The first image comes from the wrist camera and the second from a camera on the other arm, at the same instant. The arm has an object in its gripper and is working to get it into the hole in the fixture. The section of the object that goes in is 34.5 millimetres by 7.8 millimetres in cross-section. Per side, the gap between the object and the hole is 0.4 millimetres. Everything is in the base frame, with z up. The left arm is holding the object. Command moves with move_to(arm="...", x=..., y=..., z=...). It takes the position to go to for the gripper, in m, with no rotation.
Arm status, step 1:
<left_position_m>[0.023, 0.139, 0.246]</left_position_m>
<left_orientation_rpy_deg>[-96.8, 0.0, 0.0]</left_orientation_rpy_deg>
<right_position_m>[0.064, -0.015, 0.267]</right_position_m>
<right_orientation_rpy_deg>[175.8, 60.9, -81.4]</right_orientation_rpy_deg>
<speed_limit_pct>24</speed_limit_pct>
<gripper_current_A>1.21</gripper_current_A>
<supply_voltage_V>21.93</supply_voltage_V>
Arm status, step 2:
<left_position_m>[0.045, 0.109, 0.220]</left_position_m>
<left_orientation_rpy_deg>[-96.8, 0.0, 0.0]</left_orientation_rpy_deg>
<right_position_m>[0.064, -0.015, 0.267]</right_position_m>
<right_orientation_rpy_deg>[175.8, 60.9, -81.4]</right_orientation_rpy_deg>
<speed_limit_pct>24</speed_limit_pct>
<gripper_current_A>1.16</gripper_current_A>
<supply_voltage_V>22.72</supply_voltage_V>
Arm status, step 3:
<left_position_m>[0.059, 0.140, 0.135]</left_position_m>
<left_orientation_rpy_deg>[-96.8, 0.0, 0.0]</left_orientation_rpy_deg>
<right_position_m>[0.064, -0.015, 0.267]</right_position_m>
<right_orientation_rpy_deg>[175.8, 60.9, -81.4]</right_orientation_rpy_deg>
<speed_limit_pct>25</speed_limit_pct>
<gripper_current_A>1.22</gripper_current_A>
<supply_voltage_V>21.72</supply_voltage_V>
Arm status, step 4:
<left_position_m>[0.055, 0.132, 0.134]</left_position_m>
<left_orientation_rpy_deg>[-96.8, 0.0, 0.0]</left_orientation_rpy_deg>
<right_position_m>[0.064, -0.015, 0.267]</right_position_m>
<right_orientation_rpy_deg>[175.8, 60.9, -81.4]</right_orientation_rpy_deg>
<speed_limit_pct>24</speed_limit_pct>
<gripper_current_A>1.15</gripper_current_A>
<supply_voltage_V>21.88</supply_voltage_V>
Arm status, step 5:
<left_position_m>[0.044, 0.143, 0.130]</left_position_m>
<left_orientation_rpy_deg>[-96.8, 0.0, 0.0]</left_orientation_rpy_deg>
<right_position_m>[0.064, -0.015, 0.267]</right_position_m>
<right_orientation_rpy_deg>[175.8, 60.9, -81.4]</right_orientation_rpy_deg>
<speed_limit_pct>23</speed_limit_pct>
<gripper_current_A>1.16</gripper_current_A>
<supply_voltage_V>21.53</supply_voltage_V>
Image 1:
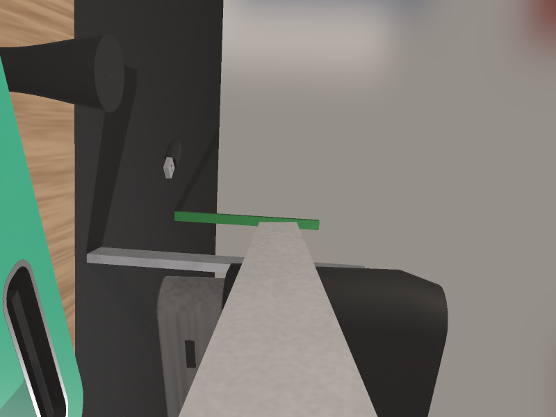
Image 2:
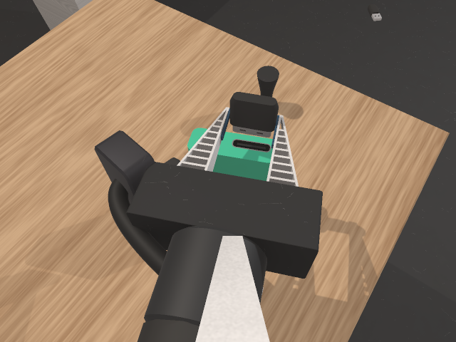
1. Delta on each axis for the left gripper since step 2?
[-0.001, 0.034, -0.090]
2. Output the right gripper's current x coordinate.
0.064
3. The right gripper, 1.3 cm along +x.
move_to(arm="right", x=0.077, y=-0.015, z=0.267)
